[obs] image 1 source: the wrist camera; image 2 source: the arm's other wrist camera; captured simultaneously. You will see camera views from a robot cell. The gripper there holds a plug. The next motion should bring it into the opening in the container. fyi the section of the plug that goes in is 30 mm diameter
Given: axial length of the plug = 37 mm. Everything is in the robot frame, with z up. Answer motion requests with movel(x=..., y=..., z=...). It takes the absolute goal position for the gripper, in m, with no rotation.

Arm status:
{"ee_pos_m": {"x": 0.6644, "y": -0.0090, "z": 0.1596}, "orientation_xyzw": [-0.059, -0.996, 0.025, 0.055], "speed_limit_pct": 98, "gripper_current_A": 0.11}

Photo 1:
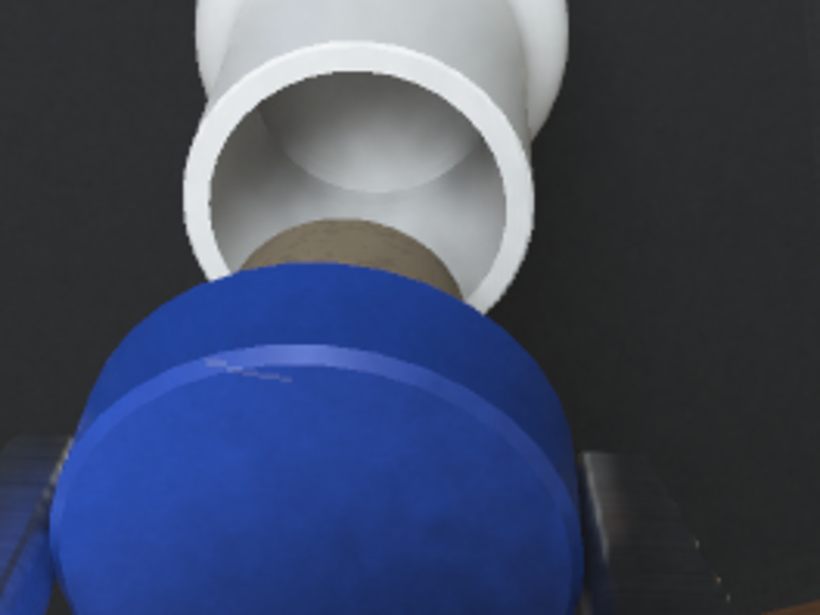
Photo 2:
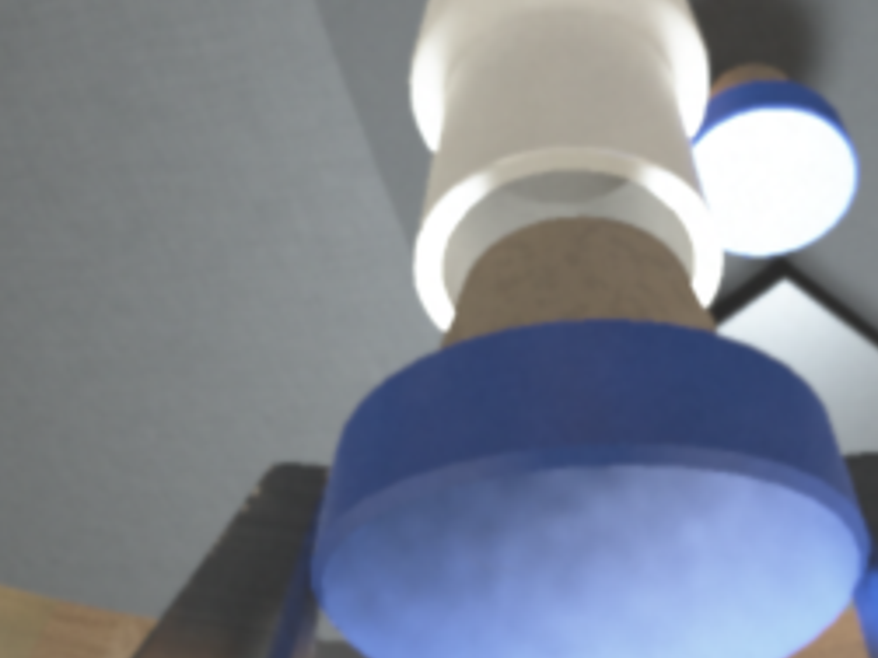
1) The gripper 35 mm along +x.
movel(x=0.6994, y=-0.0090, z=0.1596)
